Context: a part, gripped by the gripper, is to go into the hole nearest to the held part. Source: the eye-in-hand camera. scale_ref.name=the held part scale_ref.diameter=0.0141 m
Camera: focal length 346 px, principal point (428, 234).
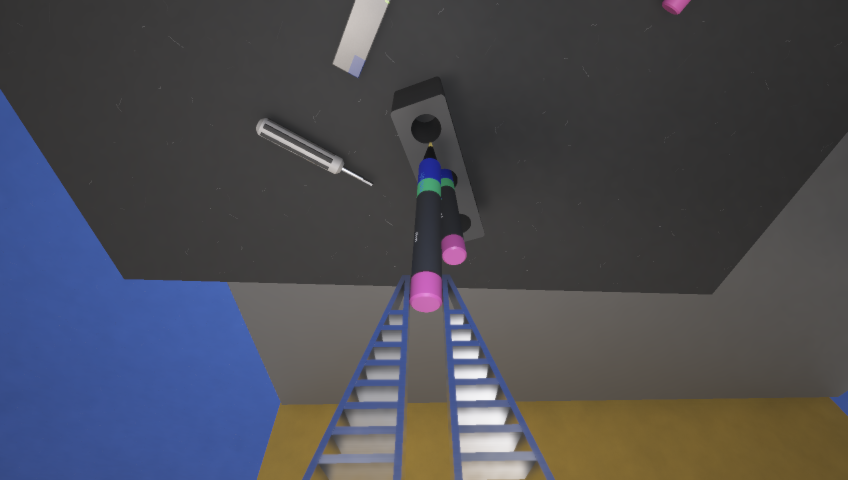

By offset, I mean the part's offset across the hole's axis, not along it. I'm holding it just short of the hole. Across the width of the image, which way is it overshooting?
To the right.

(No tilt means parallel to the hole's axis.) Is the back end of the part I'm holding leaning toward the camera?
No.

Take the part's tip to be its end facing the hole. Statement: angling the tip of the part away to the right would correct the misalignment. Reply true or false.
false

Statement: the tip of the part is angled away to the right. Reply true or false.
true

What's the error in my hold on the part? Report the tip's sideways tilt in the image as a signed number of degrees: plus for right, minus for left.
3.6°

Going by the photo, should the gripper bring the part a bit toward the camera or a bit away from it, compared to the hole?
A bit toward the camera, 7.0 mm.
